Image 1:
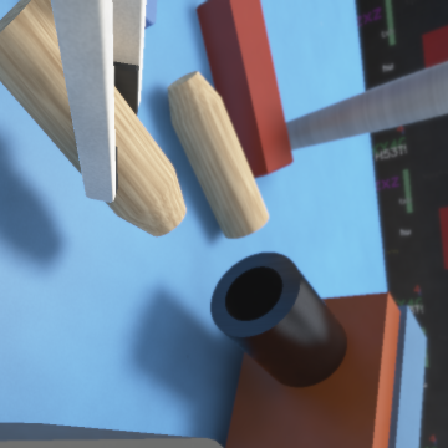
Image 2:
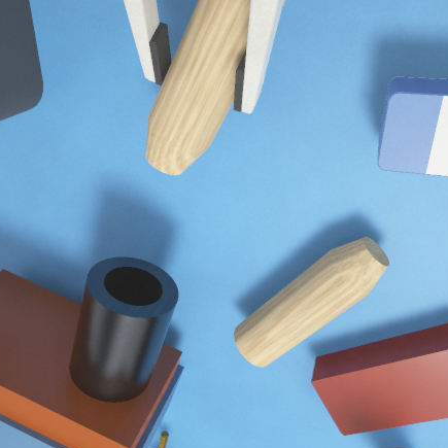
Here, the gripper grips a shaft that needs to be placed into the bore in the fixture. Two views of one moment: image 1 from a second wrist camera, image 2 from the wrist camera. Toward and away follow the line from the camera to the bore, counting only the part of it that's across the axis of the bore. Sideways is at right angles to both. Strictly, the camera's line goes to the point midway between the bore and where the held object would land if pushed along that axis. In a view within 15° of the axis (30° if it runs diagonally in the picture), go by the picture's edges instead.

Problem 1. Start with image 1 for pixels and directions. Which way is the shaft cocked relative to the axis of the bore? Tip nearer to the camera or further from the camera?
nearer
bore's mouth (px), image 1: [253, 293]
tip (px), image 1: [167, 220]
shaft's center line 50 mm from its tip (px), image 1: [49, 72]
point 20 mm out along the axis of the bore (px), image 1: [224, 262]
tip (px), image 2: [164, 163]
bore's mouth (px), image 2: [133, 285]
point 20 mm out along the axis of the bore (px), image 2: [146, 239]
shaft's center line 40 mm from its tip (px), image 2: [224, 37]
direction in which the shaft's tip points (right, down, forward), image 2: [-0.44, 0.73, 0.52]
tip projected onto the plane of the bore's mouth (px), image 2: [133, 278]
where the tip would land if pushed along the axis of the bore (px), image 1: [243, 298]

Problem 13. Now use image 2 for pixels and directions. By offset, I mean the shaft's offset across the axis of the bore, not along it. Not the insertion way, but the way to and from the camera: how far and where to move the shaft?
3.6 mm closer to the camera

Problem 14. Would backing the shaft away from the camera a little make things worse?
Yes
